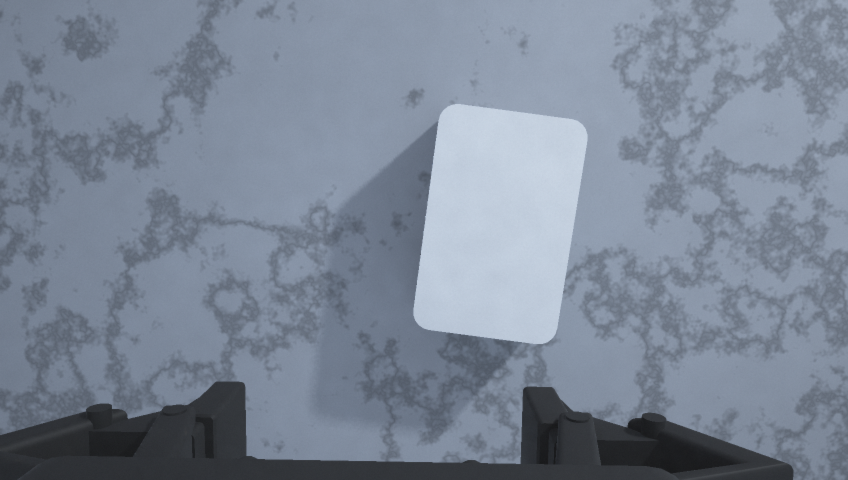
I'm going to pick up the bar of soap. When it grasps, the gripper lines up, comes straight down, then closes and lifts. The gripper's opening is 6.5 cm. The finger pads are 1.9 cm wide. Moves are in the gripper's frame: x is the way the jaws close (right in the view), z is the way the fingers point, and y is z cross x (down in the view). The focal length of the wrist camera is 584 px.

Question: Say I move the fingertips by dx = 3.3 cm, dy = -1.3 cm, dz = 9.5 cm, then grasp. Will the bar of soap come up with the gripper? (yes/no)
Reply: yes

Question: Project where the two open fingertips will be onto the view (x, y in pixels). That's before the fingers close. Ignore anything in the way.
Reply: [404, 293] and [568, 296]
